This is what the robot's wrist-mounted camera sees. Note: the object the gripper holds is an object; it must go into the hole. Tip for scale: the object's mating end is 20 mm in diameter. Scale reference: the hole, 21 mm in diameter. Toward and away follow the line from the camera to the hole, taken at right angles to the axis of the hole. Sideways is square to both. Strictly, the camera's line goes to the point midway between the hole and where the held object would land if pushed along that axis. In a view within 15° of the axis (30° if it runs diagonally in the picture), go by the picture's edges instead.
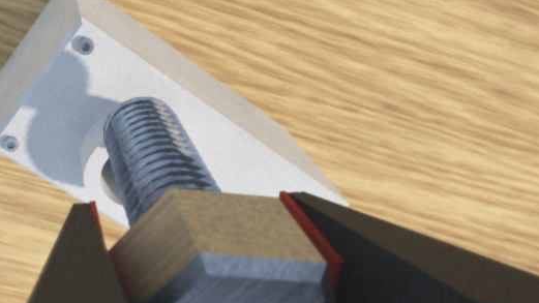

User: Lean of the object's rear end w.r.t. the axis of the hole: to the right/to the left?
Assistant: Right
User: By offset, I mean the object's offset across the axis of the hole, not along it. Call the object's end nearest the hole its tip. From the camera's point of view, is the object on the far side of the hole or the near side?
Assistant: The near side
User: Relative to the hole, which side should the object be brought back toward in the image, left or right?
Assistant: Left
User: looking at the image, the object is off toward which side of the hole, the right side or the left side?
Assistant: the right side
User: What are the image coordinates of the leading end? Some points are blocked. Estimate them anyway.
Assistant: (140, 129)
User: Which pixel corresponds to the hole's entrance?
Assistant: (137, 176)
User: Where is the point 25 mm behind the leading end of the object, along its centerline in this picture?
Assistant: (161, 178)
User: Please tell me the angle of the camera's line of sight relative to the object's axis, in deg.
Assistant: 28
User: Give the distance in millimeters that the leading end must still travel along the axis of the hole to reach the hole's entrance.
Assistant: 4.1 mm
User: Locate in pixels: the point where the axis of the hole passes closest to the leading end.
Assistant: (139, 184)
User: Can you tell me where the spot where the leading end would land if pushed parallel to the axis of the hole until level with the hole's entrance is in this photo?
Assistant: (137, 122)
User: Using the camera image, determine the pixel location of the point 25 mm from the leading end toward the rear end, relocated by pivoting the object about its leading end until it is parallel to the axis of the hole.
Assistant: (158, 180)
